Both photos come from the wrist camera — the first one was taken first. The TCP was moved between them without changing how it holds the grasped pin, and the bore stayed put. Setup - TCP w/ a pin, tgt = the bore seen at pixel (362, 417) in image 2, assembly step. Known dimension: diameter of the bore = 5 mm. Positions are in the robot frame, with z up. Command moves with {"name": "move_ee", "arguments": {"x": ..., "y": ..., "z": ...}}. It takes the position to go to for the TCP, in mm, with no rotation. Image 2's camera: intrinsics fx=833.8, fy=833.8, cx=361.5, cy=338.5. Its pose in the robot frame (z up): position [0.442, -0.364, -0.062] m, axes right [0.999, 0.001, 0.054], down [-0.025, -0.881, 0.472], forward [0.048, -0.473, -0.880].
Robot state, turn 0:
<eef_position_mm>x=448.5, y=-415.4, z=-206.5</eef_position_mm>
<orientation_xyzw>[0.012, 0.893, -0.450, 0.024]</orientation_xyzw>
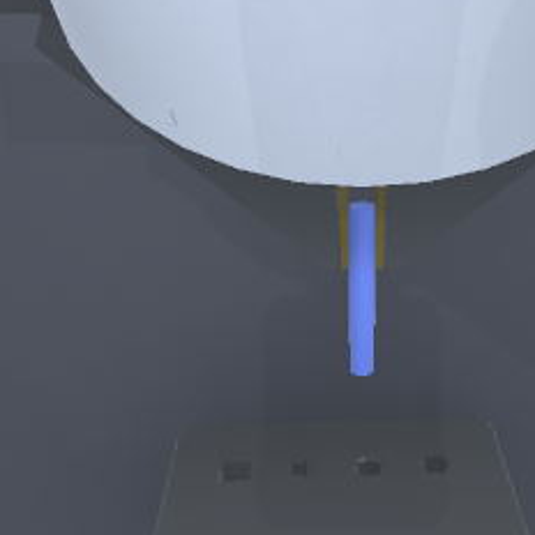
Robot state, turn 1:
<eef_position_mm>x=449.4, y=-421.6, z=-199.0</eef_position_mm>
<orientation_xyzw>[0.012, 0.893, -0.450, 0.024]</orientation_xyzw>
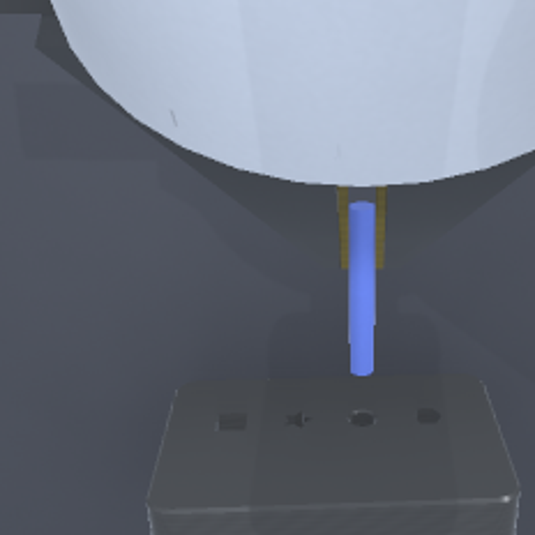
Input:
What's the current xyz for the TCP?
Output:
x=449.4, y=-421.6, z=-199.0
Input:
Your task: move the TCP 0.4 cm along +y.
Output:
{"name": "move_ee", "arguments": {"x": 449.4, "y": -417.6, "z": -199.0}}
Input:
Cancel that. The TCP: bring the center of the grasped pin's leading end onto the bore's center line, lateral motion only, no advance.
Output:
{"name": "move_ee", "arguments": {"x": 449.4, "y": -421.6, "z": -198.3}}
